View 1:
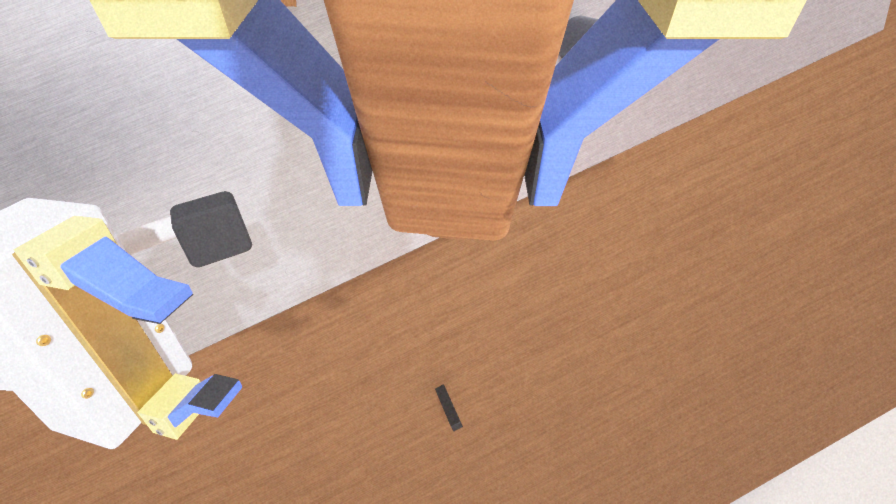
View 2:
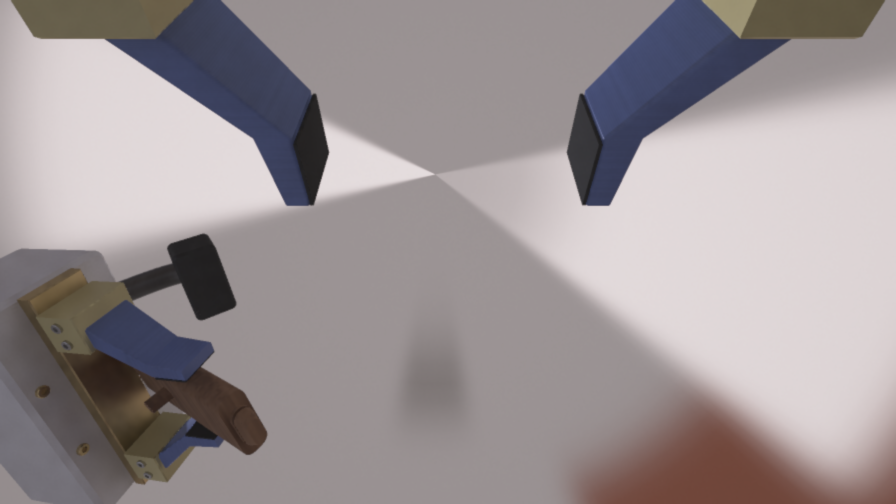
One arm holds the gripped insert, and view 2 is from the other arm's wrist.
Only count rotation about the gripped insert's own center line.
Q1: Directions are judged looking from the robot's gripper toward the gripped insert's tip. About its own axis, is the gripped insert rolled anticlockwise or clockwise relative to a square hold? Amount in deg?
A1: 6° clockwise
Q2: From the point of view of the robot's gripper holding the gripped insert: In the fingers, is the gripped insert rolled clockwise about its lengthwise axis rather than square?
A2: Yes
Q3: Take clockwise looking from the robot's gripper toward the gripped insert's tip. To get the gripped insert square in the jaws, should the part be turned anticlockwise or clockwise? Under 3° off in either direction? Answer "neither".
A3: Anticlockwise
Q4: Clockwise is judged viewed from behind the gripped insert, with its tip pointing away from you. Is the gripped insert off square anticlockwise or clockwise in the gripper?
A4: Clockwise
